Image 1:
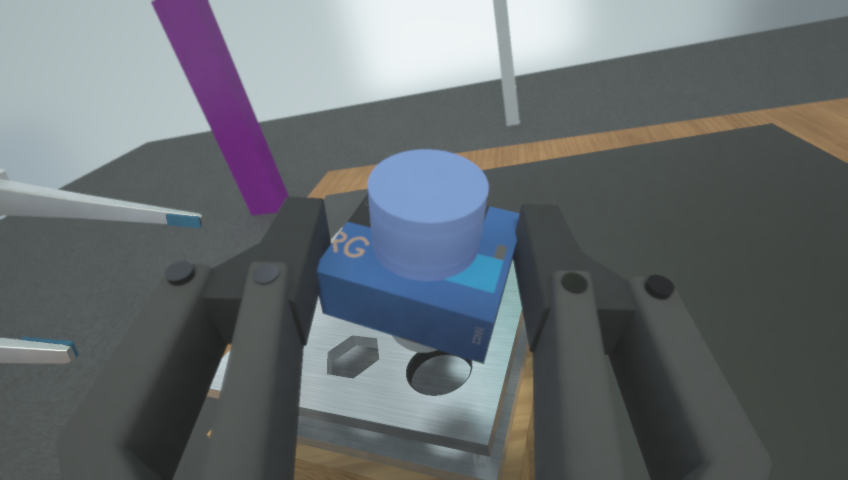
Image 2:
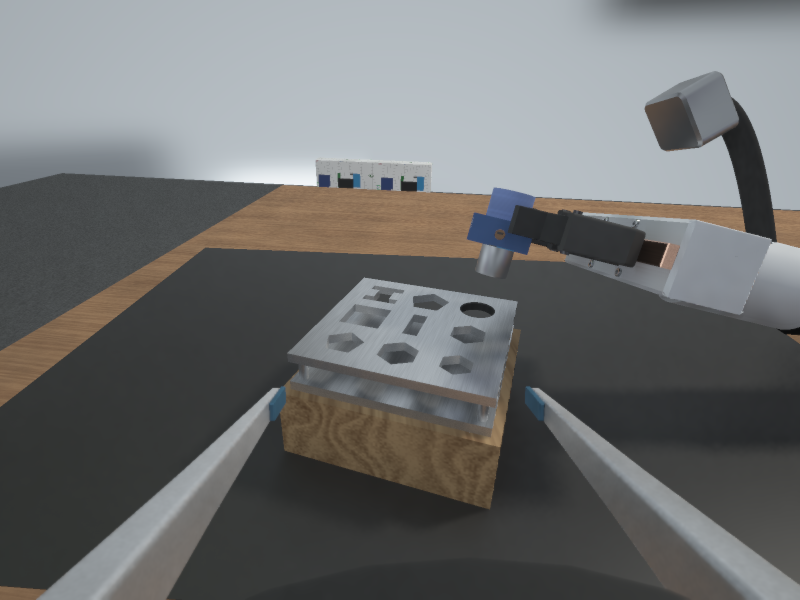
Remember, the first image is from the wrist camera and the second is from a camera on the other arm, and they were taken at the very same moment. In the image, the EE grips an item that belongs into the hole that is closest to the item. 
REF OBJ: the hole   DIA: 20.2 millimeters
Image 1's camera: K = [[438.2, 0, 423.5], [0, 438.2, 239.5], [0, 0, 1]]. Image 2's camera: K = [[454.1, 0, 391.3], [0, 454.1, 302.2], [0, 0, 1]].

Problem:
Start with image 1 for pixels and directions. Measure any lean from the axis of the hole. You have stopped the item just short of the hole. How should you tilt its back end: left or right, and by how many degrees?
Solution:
Left, 11°

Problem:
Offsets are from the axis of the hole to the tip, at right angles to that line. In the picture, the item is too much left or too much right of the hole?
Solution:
Too much left

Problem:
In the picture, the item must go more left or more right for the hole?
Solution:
More right

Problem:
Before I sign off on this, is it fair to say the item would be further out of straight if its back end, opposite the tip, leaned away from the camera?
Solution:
No

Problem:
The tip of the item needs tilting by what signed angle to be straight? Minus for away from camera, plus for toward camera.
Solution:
+15°

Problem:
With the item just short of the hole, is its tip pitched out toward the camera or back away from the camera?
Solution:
Back away from the camera

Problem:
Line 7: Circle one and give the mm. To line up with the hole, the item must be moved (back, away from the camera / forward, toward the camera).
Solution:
Back, away from the camera, 5.1 mm
